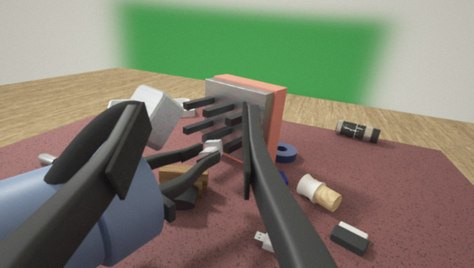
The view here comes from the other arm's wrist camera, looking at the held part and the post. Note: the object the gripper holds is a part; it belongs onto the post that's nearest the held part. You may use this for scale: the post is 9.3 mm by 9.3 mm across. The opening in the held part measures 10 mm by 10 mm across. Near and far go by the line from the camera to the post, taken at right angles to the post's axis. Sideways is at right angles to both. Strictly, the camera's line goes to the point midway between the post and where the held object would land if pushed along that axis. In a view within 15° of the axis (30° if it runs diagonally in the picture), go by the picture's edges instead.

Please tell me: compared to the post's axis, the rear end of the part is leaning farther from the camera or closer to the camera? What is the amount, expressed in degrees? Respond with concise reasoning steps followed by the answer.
If it were straight, the part would be seen about 48° from end-on
It's seen about 19° from end-on
Its rear end leans 48 - 19 = 29° closer to the camera, so its leading end points farther from the camera
Answer: 29° closer
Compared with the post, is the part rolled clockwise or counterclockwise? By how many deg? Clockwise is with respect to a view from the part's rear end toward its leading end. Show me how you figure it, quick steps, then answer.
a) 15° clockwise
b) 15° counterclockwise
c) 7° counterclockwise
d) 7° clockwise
Across its leading end, its midline runs from (214, 139) to (215, 154)
Matched to the post, that would run from (216, 140) to (213, 154)
So it's rolled about 15° counterclockwise
Answer: b
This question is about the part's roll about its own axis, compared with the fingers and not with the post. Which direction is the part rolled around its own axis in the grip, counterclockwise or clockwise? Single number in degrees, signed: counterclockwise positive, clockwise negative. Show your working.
Across its leading end, its midline runs from (214, 139) to (215, 154)
Square in the fingers, that would run from (216, 140) to (213, 154)
So it's rolled about 19° counterclockwise
Answer: 19
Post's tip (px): (226, 149)
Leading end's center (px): (215, 147)
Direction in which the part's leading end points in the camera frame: [0.17, -0.16, 0.97]
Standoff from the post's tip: 13.1 mm
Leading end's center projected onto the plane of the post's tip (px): (222, 143)
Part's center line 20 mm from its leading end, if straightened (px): (202, 152)
